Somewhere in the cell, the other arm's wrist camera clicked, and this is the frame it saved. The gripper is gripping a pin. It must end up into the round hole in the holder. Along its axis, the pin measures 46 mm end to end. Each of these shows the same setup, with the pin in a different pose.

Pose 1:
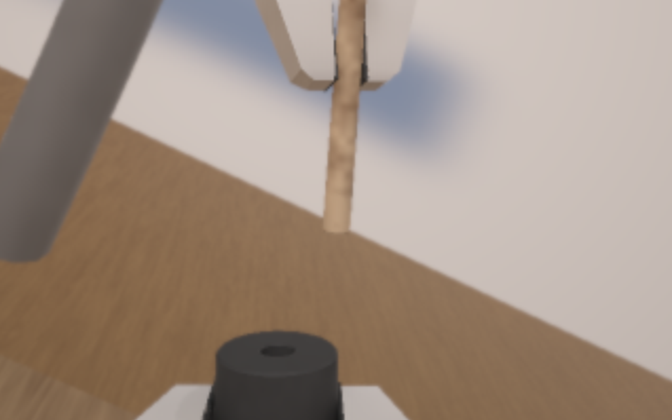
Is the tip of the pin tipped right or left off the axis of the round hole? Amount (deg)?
Left, 3°

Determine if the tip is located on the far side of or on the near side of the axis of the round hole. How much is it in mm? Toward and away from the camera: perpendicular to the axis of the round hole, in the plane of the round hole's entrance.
Far side, 2.3 mm

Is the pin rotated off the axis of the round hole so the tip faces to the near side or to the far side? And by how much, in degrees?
Far side, 9°

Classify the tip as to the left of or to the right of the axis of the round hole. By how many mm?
Right, 9.5 mm
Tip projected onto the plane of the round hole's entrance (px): [335, 345]

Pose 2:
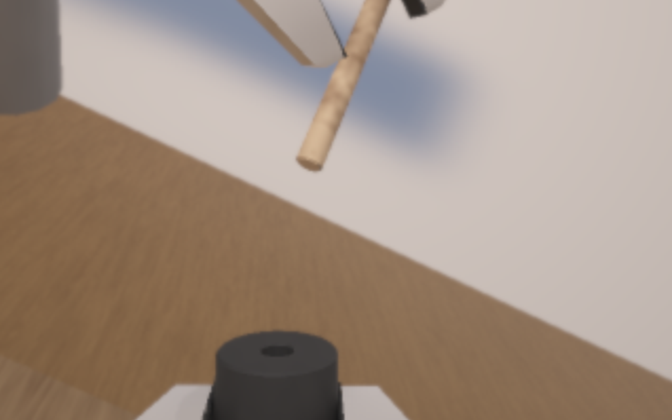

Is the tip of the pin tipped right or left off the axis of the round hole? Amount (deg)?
Left, 22°

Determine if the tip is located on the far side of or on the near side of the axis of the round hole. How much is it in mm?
Near side, 3.0 mm

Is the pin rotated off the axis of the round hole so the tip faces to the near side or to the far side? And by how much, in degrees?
Near side, 27°

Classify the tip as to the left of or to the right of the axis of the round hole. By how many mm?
Right, 4.6 mm
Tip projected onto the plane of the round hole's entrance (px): [305, 356]

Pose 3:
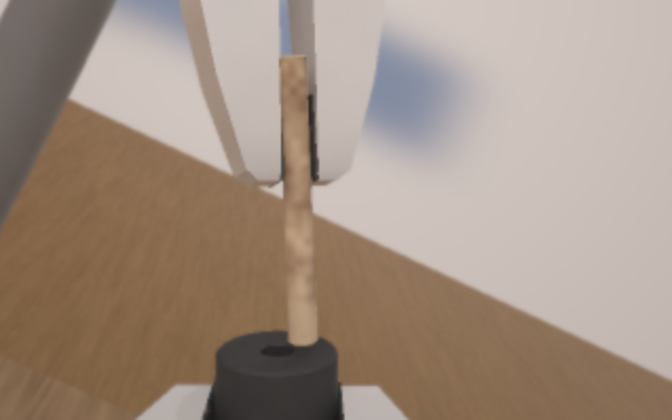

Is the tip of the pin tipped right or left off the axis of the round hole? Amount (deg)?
Right, 3°

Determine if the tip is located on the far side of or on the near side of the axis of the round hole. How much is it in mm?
Near side, 1.5 mm

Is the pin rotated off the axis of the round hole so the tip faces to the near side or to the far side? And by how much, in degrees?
Far side, 1°

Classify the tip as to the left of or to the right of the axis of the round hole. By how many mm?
Right, 4.1 mm
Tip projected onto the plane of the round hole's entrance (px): [303, 353]

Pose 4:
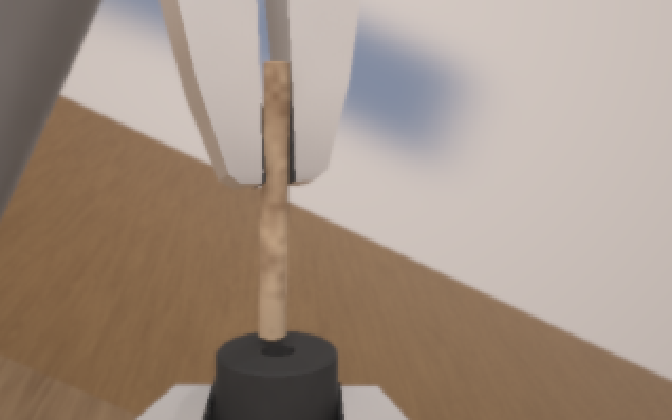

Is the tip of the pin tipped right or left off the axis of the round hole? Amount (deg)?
0°

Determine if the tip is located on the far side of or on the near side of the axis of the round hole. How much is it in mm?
Far side, 3.7 mm

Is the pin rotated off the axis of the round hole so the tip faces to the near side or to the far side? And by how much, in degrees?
Far side, 2°

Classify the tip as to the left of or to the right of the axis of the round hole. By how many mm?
Left, 0.9 mm
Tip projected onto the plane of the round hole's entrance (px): [272, 342]

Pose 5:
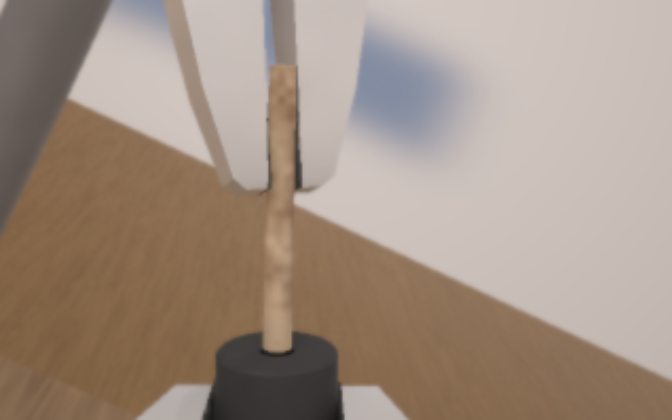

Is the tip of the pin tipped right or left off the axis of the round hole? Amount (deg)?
0°

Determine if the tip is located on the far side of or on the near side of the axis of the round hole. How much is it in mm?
0.0 mm

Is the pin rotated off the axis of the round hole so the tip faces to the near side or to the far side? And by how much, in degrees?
0°

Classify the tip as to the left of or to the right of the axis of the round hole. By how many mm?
0.0 mm
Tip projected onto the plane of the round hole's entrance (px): [277, 349]
